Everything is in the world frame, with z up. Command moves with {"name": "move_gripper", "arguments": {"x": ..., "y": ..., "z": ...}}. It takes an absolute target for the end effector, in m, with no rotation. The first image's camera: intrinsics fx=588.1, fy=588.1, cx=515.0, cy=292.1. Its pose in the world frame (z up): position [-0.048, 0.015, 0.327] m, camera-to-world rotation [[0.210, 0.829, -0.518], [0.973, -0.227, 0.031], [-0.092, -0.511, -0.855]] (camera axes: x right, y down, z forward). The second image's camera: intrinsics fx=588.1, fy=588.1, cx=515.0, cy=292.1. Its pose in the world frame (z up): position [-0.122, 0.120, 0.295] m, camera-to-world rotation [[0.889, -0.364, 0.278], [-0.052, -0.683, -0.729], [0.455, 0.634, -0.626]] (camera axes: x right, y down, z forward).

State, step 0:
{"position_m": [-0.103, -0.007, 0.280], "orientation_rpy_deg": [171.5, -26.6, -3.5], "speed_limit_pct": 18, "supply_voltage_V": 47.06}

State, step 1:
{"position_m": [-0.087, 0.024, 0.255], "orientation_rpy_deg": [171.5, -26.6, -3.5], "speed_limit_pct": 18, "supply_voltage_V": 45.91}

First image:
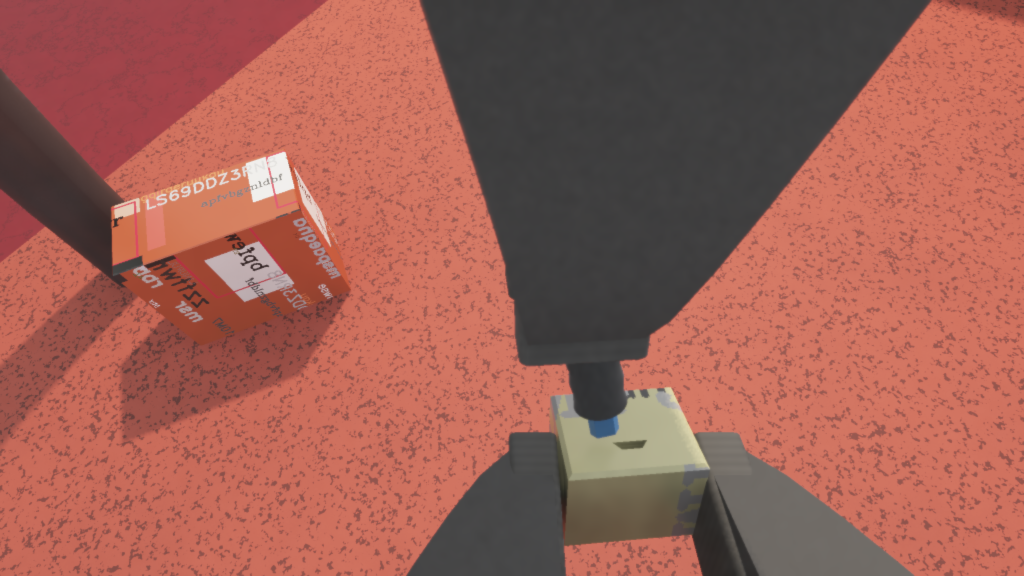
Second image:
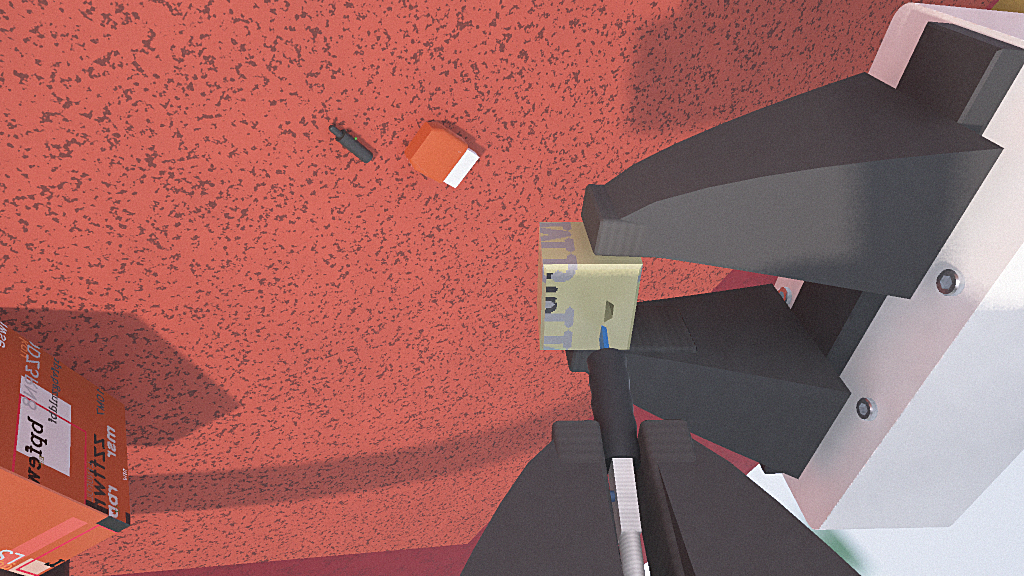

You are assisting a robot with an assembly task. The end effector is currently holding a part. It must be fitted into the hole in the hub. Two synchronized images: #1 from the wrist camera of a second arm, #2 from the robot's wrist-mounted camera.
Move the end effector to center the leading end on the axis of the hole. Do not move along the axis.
{"name": "move_gripper", "arguments": {"x": -0.086, "y": 0.028, "z": 0.255}}
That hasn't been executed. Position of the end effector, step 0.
[-0.103, -0.007, 0.280]
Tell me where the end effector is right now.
[-0.087, 0.024, 0.255]
